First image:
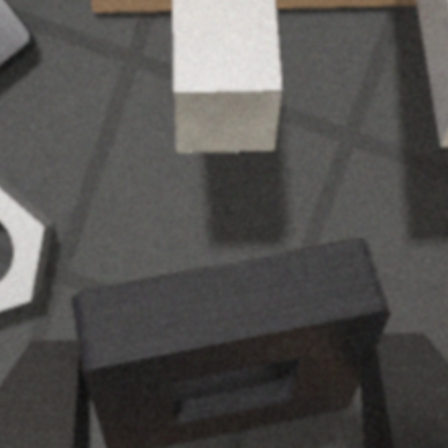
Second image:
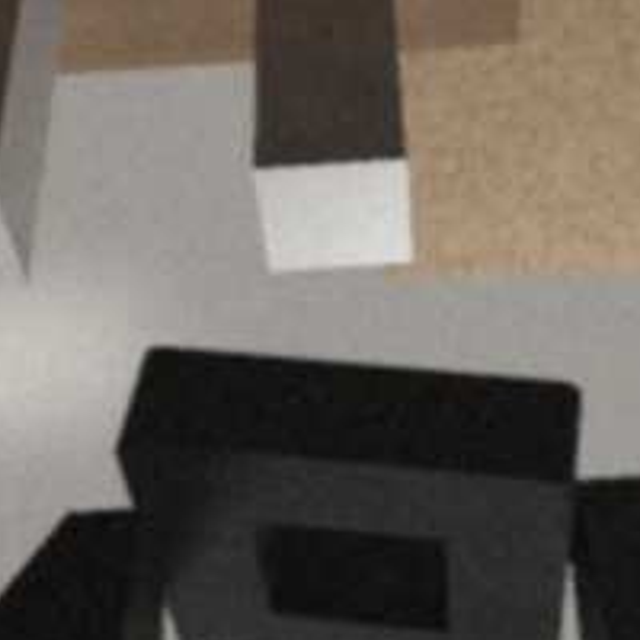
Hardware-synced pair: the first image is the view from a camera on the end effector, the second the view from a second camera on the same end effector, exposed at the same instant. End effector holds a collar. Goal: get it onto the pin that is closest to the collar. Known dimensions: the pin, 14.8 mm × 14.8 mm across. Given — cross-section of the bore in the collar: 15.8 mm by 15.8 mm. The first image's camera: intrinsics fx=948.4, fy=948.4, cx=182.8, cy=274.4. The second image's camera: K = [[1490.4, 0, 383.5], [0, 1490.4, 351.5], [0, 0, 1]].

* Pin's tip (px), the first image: (226, 122)
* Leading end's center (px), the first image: (217, 324)
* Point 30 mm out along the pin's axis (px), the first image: (234, 310)
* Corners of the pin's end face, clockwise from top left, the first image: (174, 92), (281, 89), (274, 150), (176, 152)
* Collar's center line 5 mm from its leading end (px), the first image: (226, 359)
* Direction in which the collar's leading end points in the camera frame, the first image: [-0.20, -0.88, 0.44]
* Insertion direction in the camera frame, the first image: [-0.02, -0.89, 0.45]
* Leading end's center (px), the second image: (370, 482)
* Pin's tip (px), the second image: (335, 217)
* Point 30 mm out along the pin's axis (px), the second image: (344, 468)
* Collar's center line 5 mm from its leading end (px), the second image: (361, 531)
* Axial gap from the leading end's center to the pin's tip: 31.8 mm
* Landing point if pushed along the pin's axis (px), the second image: (358, 214)
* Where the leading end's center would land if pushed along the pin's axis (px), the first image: (210, 123)
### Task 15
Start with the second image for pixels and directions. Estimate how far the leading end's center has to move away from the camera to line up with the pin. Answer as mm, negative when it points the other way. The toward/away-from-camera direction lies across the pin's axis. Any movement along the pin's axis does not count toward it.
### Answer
0.3
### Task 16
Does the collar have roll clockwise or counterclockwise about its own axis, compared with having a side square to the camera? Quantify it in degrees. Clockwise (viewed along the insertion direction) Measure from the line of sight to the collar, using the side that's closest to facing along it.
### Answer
Counterclockwise, 8.6 degrees
